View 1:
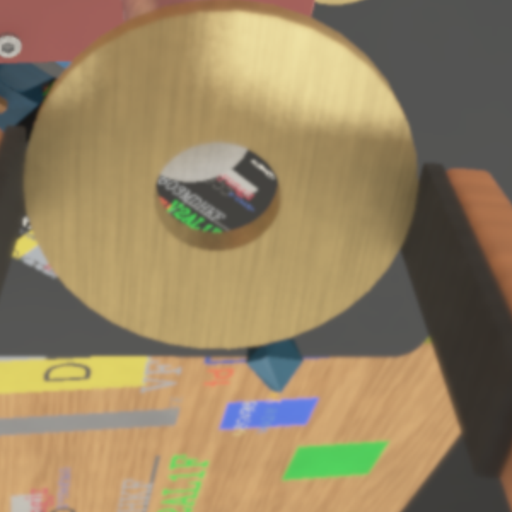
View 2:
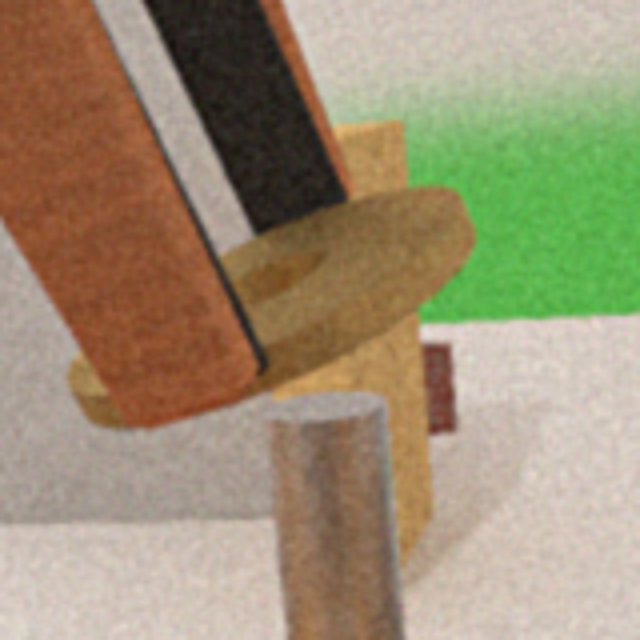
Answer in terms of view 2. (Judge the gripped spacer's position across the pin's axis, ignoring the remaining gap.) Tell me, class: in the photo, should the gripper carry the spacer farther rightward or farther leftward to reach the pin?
It should carry it farther rightward.
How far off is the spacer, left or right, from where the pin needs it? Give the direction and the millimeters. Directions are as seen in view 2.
4 mm left
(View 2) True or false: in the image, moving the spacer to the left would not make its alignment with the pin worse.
False
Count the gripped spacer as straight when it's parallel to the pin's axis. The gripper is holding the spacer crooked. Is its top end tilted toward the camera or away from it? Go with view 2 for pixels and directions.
toward
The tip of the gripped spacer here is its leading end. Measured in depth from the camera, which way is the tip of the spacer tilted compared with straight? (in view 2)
Away from the camera
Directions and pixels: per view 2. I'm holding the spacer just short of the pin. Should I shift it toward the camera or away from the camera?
I should shift it toward the camera.
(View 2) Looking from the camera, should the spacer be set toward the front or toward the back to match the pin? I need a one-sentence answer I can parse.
It should be set toward the front.
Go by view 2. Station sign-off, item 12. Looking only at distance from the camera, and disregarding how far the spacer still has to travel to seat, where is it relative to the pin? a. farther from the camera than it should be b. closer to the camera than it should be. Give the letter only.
a
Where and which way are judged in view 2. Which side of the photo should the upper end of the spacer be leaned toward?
The right.
